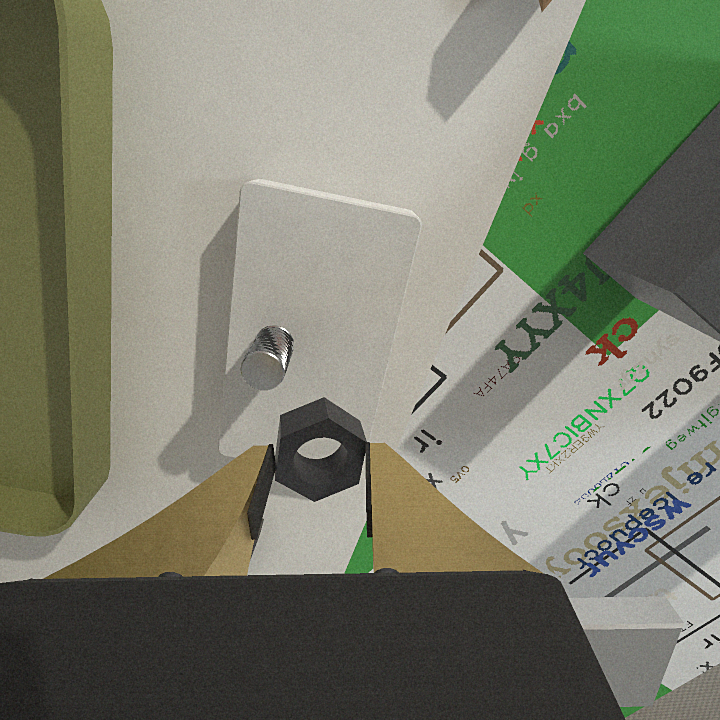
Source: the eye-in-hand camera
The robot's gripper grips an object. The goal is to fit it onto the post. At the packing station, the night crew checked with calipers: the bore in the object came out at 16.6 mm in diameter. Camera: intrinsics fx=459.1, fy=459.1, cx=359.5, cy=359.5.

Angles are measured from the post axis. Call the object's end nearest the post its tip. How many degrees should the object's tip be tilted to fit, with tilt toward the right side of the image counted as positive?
9°
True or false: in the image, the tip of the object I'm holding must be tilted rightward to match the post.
True
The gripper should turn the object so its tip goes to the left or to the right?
So the tip goes to the right.
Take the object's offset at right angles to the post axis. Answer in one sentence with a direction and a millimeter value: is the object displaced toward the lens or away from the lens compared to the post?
It is displaced 7 mm away from the lens.
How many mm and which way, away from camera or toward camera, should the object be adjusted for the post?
7 mm toward the camera.
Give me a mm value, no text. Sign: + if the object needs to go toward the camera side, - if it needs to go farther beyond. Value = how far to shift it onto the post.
7
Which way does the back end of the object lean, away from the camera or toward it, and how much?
Toward the camera, 4 degrees.
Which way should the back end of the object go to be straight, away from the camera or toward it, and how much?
Away from the camera, 4 degrees.
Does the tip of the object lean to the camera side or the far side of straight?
It leans to the far side, by 4°.
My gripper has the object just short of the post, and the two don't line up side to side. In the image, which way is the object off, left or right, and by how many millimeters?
Right, 24 mm
